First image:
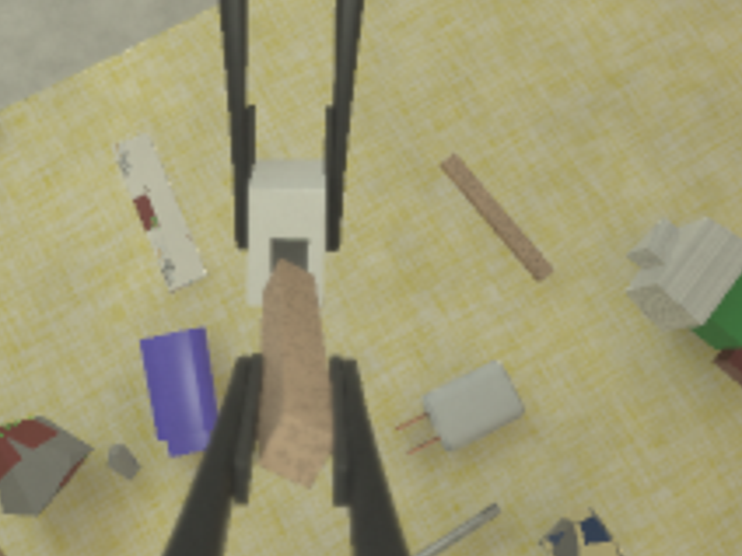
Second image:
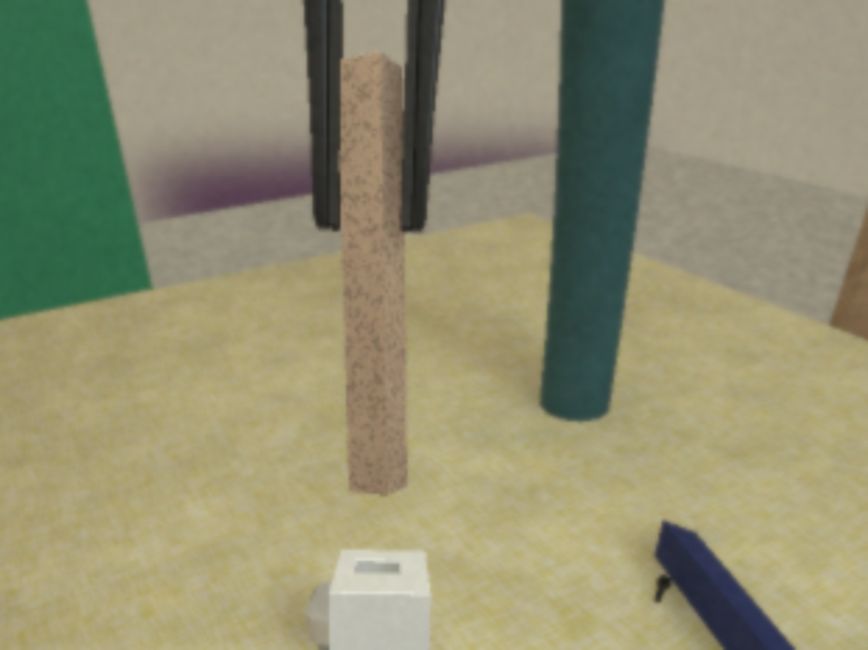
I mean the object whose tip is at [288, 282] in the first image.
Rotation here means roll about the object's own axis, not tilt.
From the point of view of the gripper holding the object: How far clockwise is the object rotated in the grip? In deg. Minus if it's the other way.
27
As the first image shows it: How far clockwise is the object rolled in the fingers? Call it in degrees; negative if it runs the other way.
27
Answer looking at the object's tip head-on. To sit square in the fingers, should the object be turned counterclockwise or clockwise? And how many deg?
clockwise, 27°
